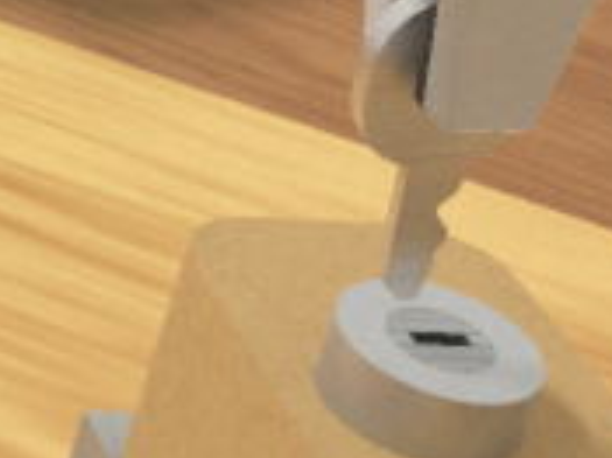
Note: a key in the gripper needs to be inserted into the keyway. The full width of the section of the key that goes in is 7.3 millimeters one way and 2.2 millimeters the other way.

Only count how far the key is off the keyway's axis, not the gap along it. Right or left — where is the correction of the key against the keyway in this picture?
Right
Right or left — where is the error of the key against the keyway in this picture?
Left
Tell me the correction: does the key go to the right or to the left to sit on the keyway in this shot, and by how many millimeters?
To the right, 5.5 millimeters
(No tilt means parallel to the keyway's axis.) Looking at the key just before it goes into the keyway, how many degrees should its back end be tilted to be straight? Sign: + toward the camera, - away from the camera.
-11°
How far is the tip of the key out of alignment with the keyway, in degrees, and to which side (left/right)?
5 degrees, right
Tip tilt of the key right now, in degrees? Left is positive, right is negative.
-5°
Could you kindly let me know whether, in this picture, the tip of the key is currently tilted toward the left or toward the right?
The tip is tilted toward the right.
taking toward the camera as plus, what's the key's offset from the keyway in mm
+4.2 mm
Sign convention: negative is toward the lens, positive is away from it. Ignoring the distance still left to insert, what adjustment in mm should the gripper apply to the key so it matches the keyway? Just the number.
4.2
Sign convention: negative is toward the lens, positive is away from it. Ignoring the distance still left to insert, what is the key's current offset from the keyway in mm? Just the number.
-4.2
